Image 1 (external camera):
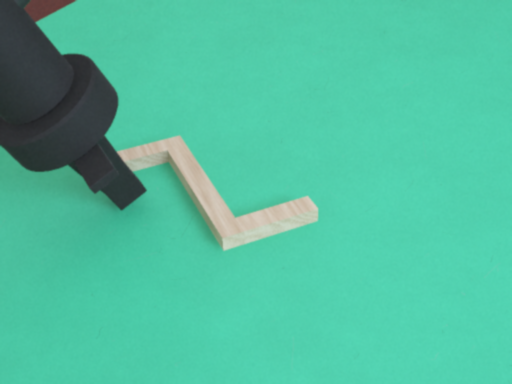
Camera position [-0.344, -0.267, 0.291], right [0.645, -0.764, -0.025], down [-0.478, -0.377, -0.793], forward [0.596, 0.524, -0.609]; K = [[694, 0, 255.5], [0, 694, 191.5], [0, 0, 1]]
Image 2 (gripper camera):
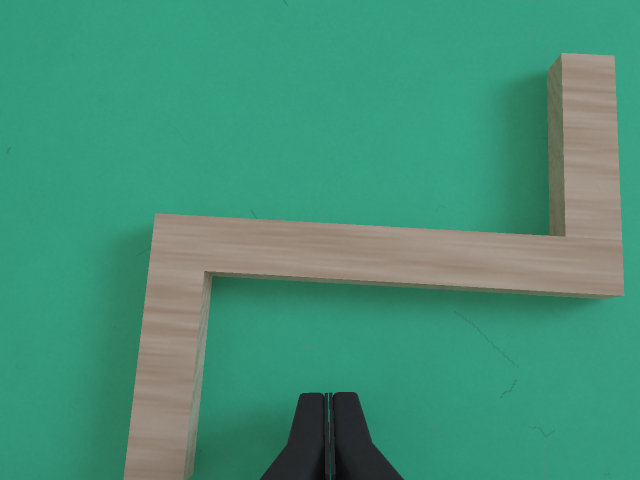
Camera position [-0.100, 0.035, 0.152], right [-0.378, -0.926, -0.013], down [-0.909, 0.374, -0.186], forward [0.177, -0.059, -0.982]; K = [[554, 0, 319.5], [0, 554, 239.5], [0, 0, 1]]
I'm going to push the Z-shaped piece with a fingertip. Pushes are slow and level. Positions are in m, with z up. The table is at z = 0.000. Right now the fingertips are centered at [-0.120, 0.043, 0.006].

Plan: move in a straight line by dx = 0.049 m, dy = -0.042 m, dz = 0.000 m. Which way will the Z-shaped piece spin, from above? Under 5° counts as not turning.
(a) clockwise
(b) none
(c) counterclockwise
b
